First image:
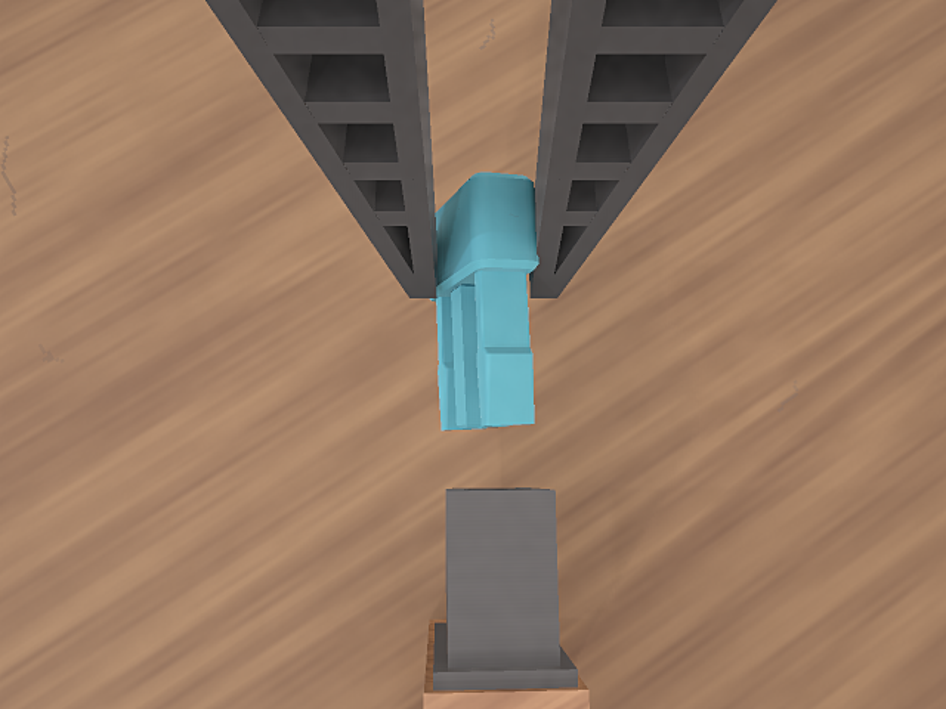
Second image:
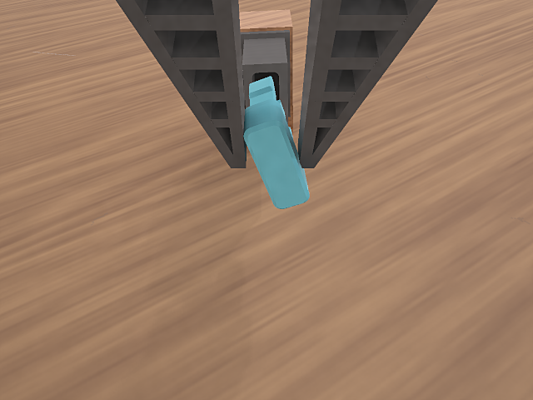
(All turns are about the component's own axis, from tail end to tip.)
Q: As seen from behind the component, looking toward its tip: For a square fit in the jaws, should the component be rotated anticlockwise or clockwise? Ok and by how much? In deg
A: Clockwise, 20°

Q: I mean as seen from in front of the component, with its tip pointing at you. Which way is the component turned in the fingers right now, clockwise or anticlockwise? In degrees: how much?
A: Clockwise, 20°

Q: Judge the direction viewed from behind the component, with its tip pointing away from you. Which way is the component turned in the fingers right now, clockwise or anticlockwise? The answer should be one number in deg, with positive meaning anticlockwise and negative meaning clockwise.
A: 20

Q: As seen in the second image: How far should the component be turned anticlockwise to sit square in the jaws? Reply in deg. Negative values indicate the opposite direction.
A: -20

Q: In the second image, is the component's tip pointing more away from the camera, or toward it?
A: Away
